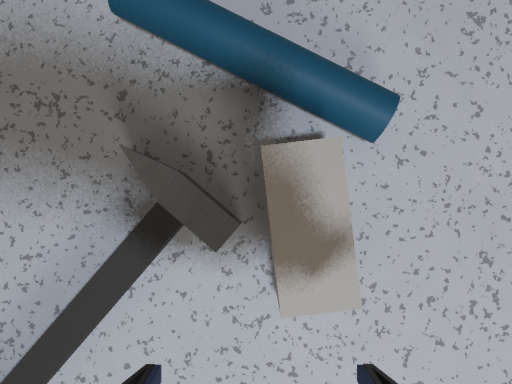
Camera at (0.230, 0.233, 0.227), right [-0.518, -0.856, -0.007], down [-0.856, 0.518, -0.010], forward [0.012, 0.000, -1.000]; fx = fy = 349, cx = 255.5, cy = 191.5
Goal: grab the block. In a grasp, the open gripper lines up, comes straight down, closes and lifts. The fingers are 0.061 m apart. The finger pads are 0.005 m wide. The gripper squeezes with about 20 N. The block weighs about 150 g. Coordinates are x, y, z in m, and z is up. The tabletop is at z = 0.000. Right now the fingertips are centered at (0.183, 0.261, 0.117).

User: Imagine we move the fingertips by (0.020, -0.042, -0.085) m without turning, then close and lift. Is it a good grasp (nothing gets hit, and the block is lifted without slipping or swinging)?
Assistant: Yes.
